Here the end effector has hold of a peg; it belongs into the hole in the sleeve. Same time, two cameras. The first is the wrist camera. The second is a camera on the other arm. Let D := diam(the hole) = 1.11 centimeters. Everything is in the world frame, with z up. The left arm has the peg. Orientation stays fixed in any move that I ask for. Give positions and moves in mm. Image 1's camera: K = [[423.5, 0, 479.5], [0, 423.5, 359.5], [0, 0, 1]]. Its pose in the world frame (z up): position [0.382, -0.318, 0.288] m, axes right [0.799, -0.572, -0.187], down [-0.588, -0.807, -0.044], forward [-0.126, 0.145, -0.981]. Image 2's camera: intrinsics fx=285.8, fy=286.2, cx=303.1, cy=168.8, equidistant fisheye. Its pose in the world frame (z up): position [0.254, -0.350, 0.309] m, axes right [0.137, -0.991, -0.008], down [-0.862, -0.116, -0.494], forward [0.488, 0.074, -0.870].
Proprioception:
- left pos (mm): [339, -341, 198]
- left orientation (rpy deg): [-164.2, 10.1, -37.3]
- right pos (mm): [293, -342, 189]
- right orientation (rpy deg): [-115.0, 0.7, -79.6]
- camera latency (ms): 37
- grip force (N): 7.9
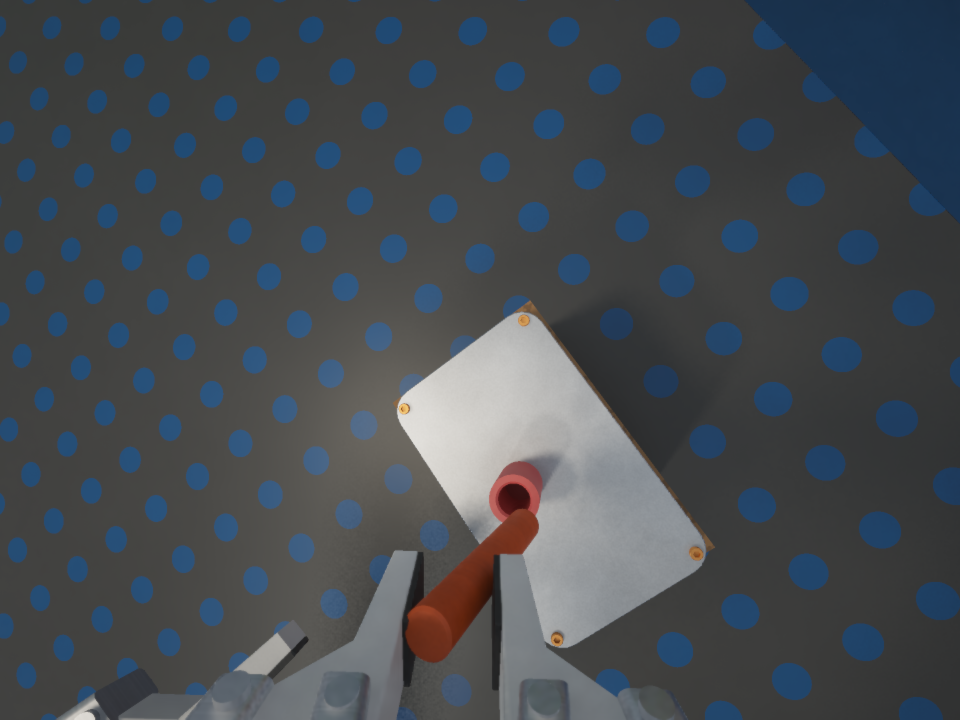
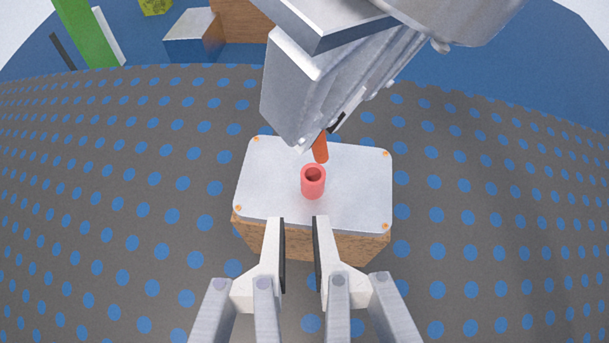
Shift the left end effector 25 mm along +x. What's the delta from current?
[25, 0, 0]
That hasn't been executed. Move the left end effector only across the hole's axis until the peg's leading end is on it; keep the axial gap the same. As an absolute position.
[336, -336, 198]
